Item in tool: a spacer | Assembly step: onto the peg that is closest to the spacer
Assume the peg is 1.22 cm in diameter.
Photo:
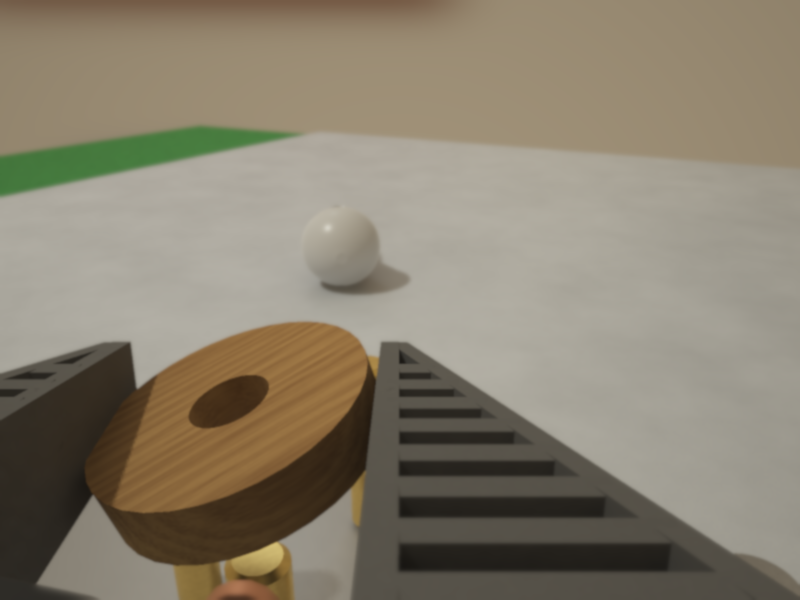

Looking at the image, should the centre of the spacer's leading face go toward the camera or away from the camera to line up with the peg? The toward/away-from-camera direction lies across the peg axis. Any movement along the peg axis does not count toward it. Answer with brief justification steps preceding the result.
Bottom at (253, 450), peg at (257, 556)
Gap along the axis ≈ 21.9 mm
Pushed straight on, it lands at (263, 549)
Its miss has a component of 6.0 px away from the camera
Scale that way ≈ 3.87 px/mm
Offset = 6.0 / 3.87 = 1.6 mm
Final answer: toward
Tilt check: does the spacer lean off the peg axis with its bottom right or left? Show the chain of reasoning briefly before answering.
Bottom at (253, 450)
10 mm back along its center line: (231, 404)
If it were straight, that would be at (248, 399)
The difference has a component of 17.8 px left
At about 6.21 px/mm, that's 17.8 / 6.21 = 2.9 mm
Its back end leans asin(2.9 / 10) = 17° that way, so its bottom points right
Final answer: right
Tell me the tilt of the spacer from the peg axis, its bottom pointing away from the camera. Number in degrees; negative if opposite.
+1
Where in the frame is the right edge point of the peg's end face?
(283, 551)
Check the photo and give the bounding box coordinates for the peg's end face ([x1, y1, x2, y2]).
[231, 538, 283, 576]
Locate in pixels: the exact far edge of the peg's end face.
(255, 539)
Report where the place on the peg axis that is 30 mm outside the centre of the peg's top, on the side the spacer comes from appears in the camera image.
(242, 415)
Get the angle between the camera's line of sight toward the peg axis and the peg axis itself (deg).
48°
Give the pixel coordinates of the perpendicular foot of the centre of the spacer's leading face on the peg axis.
(247, 456)
